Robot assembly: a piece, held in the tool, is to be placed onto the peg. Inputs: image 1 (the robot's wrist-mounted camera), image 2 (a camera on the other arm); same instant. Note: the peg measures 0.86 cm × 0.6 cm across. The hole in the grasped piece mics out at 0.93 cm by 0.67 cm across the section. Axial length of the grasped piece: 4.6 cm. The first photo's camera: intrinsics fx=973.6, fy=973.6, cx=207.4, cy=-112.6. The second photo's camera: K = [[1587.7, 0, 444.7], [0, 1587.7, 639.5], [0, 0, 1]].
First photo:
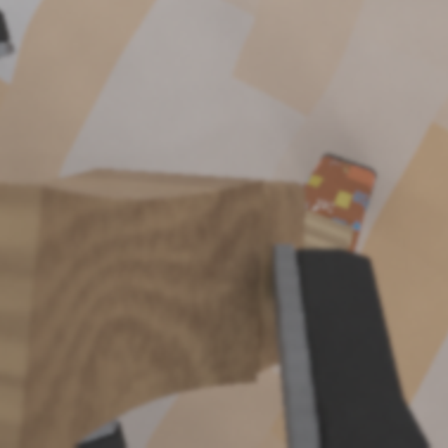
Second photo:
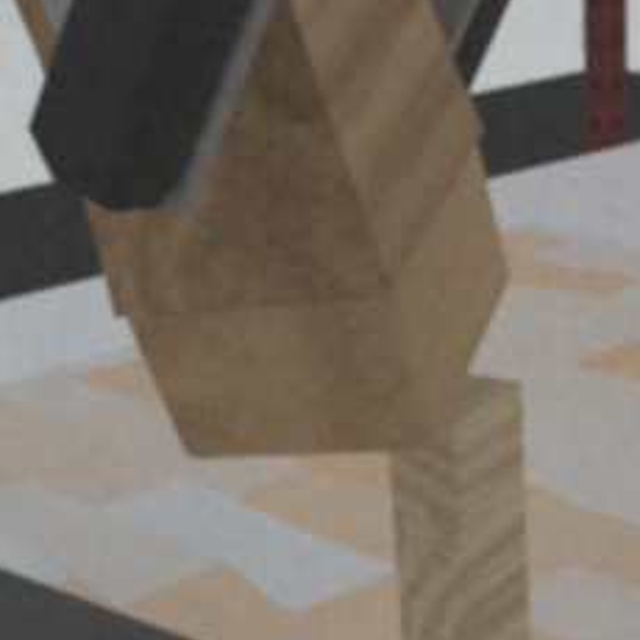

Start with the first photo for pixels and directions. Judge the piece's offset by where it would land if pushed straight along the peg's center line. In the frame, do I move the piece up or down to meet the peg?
down
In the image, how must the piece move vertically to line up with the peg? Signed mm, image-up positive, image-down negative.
-4.3 mm
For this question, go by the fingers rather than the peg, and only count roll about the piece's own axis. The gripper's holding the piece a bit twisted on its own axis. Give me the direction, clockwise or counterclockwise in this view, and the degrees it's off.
Clockwise, 3°
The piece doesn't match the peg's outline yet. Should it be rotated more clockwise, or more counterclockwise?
It should be rotated more clockwise.
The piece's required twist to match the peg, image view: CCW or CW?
CW
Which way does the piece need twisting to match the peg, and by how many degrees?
Clockwise, 17°
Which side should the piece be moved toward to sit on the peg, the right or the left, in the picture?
right
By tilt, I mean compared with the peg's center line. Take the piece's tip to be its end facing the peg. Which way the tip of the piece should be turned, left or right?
It should be turned to the left.
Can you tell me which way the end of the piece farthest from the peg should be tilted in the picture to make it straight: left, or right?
Right
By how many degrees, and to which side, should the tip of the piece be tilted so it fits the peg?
15° to the left
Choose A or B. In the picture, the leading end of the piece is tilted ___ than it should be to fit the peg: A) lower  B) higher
A
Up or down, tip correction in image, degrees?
Up 7°
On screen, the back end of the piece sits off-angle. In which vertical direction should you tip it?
Down
